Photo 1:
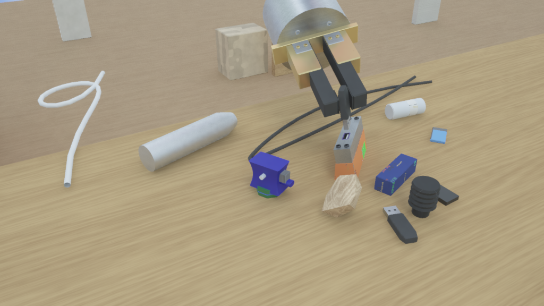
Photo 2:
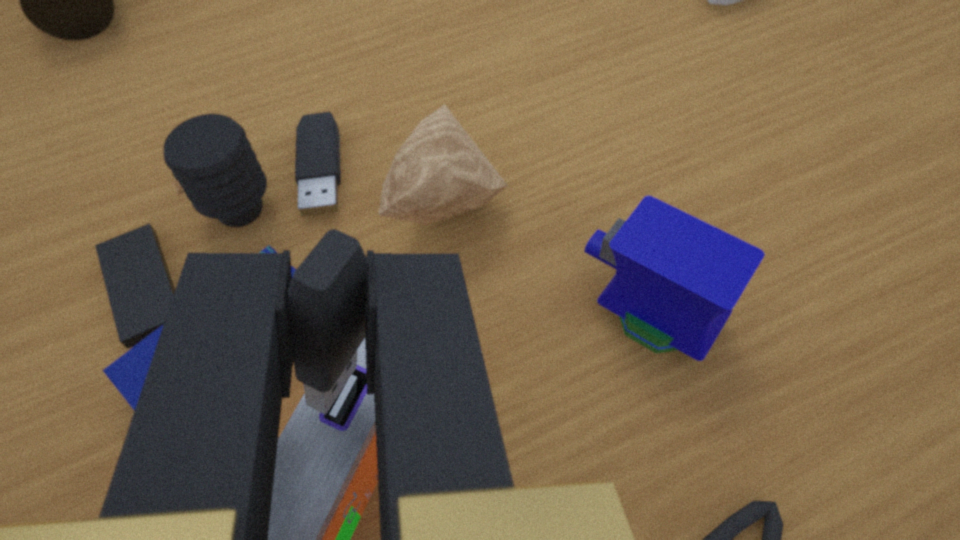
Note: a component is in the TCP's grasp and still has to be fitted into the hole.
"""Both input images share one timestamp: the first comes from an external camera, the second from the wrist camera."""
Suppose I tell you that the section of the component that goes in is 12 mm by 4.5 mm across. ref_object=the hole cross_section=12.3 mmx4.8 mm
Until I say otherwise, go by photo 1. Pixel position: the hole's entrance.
(346, 136)

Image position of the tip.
(347, 126)

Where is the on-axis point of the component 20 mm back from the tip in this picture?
(345, 108)

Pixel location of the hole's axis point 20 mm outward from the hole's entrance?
(342, 117)

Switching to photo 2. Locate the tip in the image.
(332, 384)

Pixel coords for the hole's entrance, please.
(347, 396)

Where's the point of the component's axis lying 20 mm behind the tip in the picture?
(330, 334)

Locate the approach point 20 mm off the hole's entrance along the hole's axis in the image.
(348, 363)

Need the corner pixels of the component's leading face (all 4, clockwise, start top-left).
(338, 356), (357, 365), (325, 415), (305, 405)

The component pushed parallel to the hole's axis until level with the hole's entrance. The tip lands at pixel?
(332, 398)

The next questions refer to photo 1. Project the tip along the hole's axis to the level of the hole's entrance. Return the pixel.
(348, 135)

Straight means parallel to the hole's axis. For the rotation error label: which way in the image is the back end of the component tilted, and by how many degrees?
Right, 2°

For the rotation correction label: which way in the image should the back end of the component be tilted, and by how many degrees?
Left, 2°

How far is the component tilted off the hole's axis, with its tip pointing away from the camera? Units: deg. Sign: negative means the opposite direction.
7

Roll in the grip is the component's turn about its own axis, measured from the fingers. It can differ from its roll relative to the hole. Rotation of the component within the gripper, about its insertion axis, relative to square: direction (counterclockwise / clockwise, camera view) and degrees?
clockwise, 31°

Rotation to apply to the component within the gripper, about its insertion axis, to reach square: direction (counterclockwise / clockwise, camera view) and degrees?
counterclockwise, 31°

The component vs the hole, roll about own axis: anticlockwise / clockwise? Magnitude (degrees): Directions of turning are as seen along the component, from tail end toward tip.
3° clockwise

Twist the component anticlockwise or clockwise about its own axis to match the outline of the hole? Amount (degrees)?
3° anticlockwise

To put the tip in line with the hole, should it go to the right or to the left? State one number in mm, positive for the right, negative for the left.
-3

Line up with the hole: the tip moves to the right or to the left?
left
